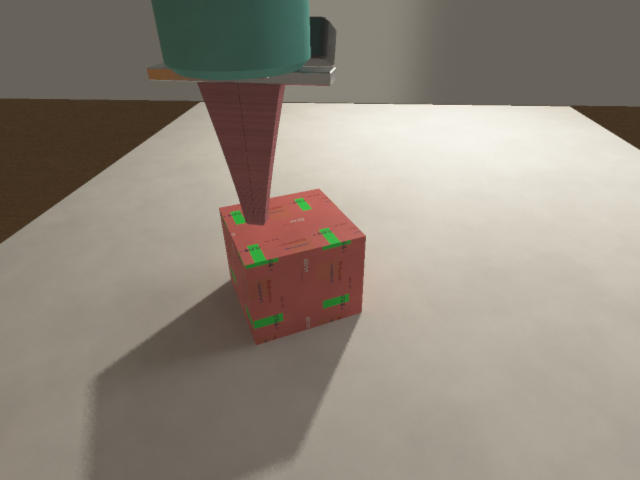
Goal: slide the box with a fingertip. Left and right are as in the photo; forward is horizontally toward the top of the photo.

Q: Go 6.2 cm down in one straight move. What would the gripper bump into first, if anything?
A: The box
